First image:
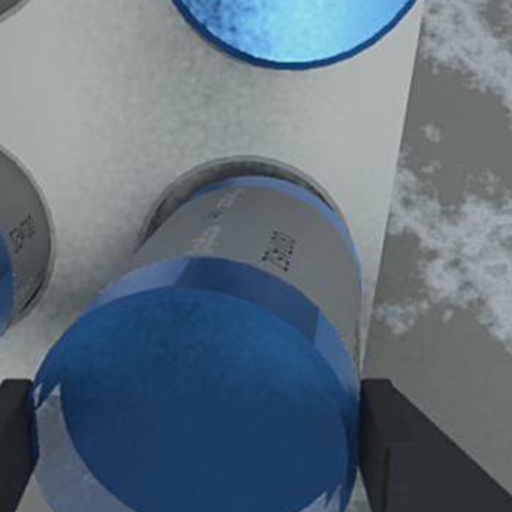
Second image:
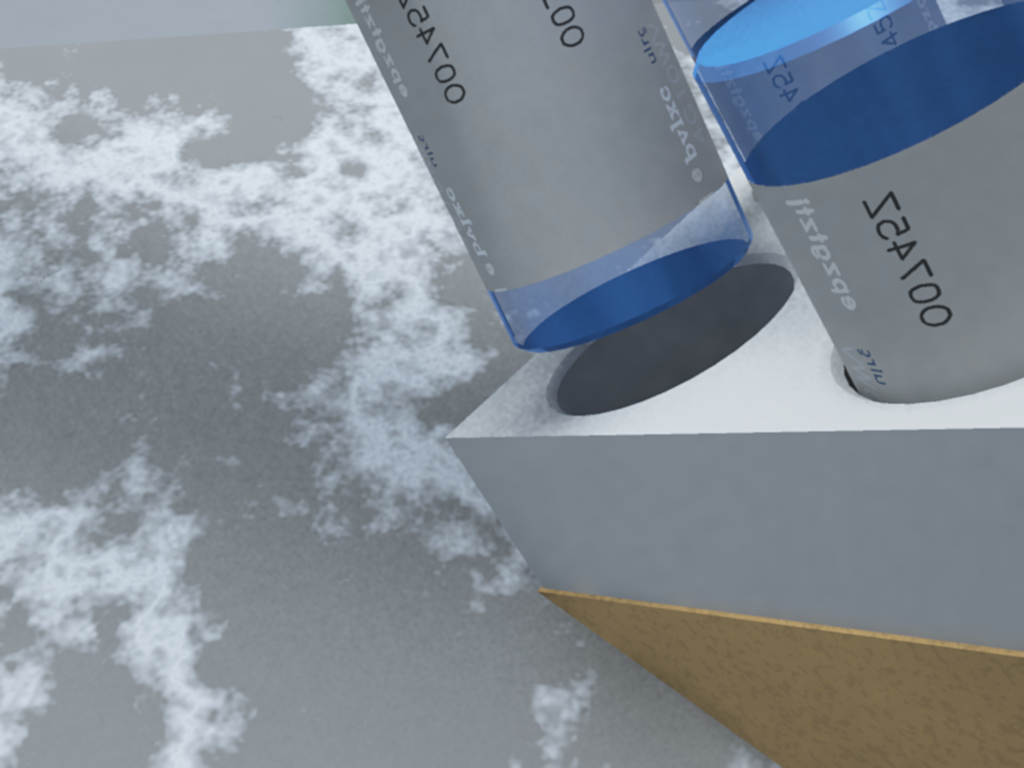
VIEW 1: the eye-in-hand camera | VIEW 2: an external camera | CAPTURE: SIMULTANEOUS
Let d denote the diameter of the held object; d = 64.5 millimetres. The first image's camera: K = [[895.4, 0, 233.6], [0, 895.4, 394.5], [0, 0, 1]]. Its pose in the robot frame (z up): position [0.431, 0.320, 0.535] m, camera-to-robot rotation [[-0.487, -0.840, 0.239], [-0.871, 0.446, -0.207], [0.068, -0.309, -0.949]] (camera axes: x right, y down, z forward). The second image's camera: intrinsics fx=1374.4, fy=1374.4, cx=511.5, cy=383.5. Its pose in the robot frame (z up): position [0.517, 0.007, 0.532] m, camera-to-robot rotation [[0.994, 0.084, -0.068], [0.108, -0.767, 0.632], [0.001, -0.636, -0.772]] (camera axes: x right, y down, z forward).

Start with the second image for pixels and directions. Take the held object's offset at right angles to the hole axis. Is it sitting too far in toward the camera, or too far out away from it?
Too far in toward the camera
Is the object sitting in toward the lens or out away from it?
in
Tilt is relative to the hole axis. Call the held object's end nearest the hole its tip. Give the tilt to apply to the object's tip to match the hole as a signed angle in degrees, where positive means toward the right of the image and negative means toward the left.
+5°
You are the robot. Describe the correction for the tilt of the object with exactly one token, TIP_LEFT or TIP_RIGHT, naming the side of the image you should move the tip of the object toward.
TIP_RIGHT
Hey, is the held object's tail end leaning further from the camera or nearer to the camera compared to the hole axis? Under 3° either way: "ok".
further
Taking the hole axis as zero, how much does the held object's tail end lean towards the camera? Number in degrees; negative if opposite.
-6
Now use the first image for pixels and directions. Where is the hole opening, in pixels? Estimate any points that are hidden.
(244, 267)
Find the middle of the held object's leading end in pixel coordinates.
(255, 281)
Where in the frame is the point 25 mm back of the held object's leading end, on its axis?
(245, 306)
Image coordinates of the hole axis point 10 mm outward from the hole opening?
(244, 275)
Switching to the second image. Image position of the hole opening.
(668, 331)
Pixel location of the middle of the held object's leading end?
(634, 294)
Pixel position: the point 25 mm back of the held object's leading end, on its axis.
(592, 202)
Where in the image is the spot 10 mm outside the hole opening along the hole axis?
(649, 298)
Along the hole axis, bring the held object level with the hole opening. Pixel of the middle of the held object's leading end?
(659, 338)
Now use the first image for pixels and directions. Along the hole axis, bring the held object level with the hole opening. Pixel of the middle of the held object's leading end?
(254, 269)
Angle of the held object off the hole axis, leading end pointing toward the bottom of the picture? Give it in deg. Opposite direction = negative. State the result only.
-1
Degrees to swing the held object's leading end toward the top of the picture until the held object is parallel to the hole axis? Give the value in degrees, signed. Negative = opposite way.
-1
